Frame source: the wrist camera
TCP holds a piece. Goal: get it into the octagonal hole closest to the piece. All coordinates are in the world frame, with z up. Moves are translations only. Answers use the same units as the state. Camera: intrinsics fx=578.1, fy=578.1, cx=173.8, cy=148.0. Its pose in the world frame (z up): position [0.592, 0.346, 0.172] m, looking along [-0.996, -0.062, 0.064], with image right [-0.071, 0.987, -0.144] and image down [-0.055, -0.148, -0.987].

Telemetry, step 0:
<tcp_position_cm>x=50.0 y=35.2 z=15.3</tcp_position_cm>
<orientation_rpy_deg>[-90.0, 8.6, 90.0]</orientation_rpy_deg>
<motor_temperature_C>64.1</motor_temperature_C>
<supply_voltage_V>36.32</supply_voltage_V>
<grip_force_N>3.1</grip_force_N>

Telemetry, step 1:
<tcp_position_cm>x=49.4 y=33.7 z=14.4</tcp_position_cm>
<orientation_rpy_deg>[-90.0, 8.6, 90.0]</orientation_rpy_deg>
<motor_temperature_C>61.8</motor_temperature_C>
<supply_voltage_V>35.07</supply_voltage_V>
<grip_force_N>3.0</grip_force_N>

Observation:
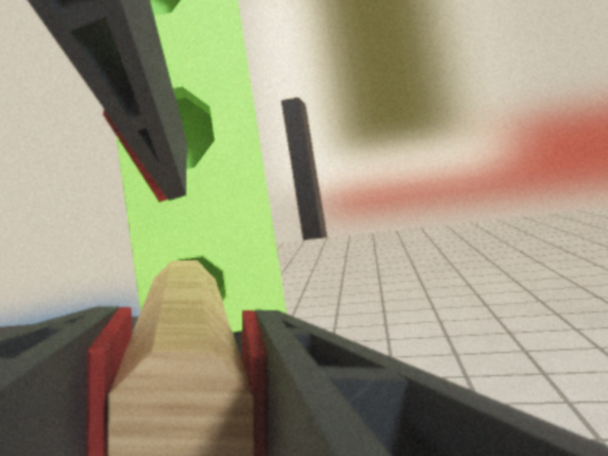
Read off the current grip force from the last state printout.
3.0 N
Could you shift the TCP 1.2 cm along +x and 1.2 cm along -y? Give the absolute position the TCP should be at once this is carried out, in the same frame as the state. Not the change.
x=50.6 y=32.5 z=14.4
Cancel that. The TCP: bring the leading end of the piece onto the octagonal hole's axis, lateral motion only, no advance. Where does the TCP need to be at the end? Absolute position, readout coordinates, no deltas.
x=49.4 y=33.8 z=13.9
